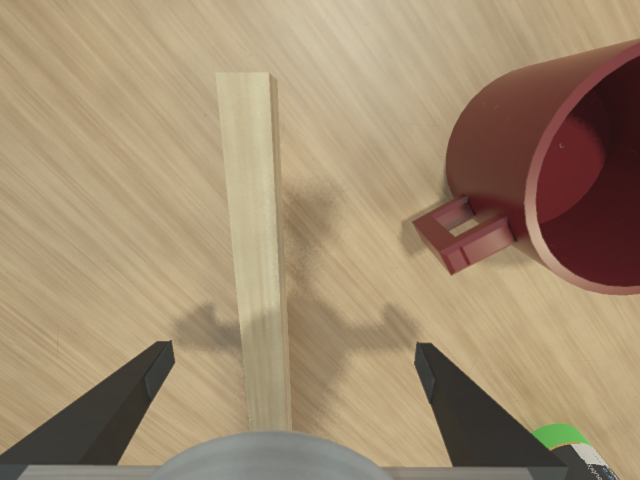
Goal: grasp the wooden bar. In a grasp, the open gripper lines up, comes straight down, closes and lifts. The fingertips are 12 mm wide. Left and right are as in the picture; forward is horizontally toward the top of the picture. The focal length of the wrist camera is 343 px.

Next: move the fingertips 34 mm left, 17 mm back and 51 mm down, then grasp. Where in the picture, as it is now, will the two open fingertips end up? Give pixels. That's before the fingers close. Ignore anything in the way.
(154, 318) and (330, 319)

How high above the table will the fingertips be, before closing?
15 mm

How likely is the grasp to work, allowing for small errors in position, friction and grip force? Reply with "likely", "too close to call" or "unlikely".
likely

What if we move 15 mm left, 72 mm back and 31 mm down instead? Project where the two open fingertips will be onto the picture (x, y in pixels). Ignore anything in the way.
(187, 420) and (364, 421)

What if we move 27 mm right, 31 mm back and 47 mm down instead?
(260, 343) and (435, 344)

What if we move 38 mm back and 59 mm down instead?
(220, 342) and (384, 343)

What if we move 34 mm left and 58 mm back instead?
(119, 452) and (332, 453)

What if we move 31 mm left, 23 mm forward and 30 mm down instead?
(126, 271) and (338, 272)

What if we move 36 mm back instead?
(185, 416) and (407, 417)

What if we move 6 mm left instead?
(159, 351) and (400, 352)

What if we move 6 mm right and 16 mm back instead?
(191, 381) and (424, 382)
